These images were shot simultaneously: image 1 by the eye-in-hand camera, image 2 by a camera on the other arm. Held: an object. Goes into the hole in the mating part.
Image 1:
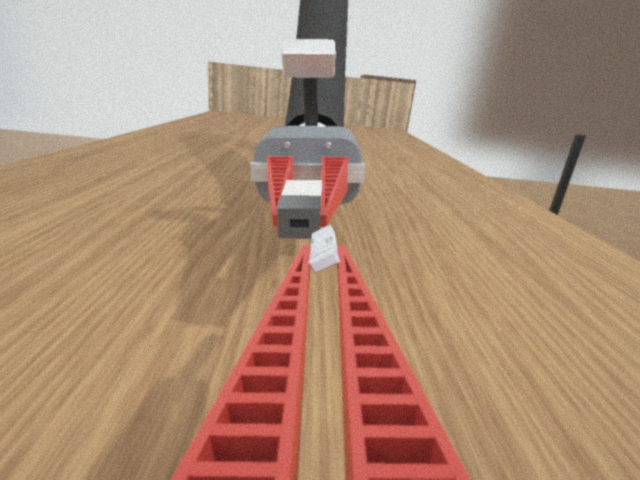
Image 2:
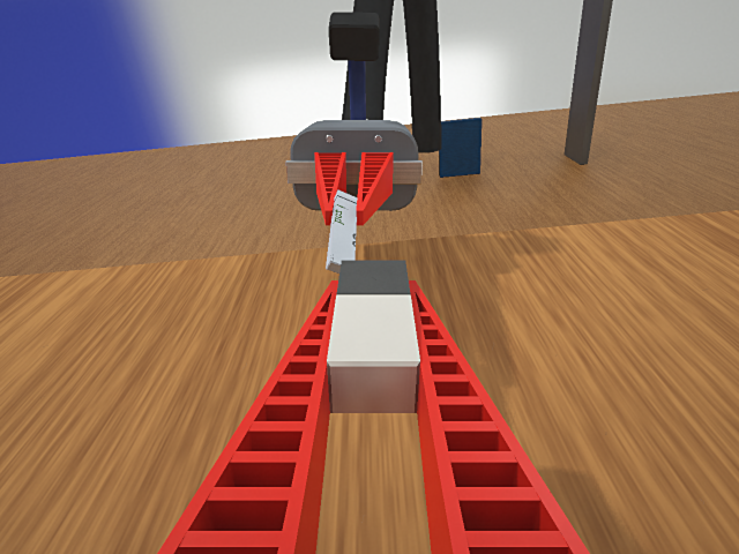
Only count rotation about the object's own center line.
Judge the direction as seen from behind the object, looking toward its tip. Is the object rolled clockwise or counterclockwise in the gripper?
Counterclockwise
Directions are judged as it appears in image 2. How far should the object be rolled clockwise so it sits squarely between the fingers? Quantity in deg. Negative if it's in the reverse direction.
-26
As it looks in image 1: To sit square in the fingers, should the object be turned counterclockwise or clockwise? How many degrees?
Clockwise, 26 degrees
